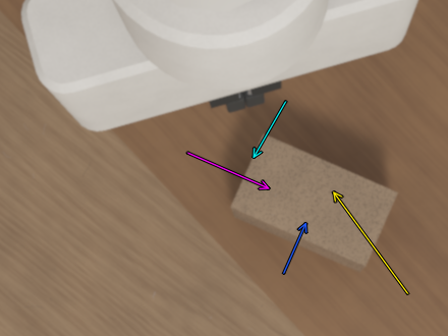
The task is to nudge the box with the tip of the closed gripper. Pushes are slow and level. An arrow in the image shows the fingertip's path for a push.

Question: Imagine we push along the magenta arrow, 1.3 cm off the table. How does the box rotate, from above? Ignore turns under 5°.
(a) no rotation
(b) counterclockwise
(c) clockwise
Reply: a
